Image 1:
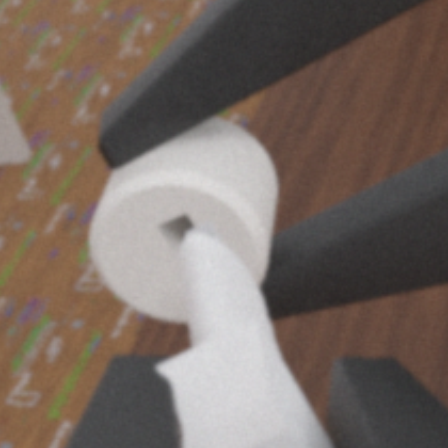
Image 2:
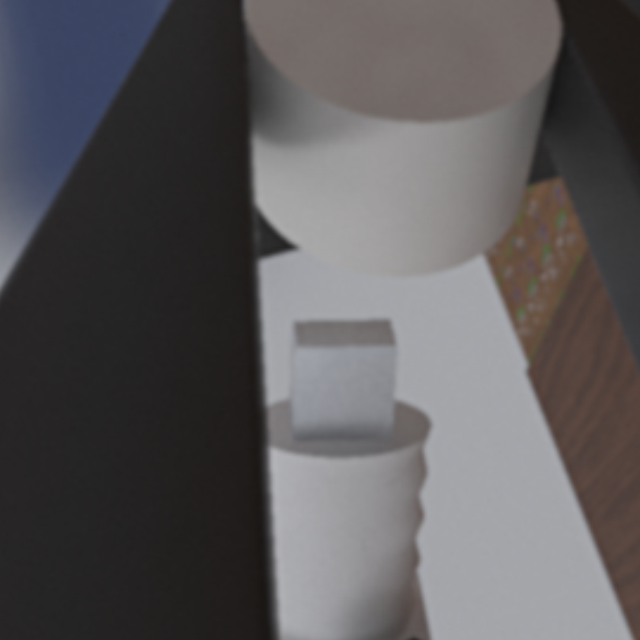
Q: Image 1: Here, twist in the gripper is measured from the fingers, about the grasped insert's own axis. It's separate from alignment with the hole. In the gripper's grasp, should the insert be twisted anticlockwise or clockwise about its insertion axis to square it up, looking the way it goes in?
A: Clockwise

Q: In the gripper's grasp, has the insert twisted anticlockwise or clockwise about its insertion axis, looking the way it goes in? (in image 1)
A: Anticlockwise

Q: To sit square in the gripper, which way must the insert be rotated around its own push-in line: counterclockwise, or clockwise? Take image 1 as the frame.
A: It must be rotated clockwise, by 30.6 degrees.

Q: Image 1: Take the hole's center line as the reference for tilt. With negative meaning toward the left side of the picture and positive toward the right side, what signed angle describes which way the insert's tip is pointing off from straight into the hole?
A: -10.7°

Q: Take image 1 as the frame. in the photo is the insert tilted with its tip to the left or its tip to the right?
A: left

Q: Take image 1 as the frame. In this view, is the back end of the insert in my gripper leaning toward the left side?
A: No

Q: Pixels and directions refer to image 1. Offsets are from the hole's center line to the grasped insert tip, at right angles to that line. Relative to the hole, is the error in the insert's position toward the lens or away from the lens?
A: Toward the lens

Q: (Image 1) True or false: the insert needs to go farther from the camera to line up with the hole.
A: True

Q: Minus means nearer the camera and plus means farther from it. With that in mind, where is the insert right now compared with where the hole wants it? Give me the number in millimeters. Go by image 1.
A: -8.0 mm

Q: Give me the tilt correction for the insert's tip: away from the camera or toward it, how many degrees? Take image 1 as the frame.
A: Toward the camera, 8.8°

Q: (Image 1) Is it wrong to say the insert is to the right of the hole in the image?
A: No

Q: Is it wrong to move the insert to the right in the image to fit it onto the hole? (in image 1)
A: Yes

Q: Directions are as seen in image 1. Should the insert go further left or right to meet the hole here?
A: left
